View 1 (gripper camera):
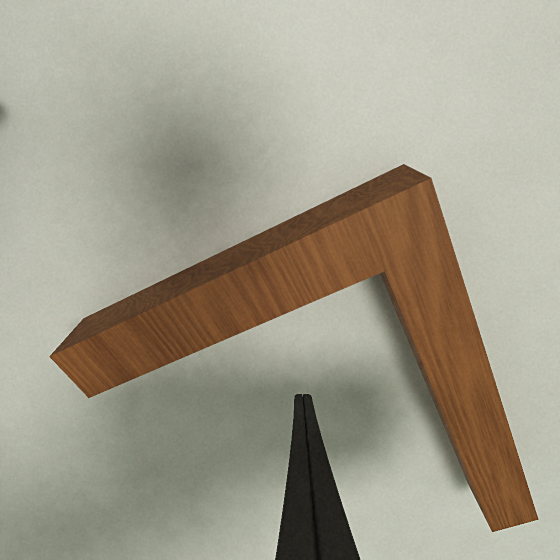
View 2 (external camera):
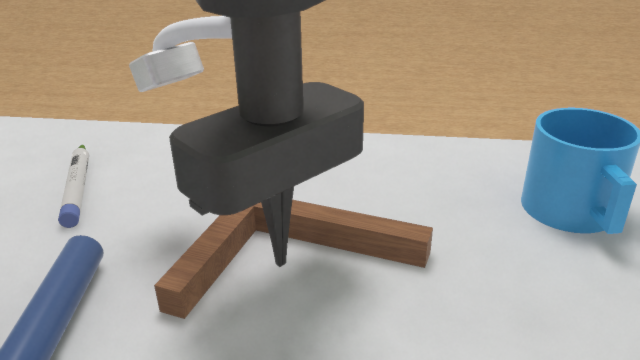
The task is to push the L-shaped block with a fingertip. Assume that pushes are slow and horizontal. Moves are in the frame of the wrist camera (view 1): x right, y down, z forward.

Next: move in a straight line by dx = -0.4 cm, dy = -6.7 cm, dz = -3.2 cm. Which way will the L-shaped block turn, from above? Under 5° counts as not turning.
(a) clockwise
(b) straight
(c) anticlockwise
a
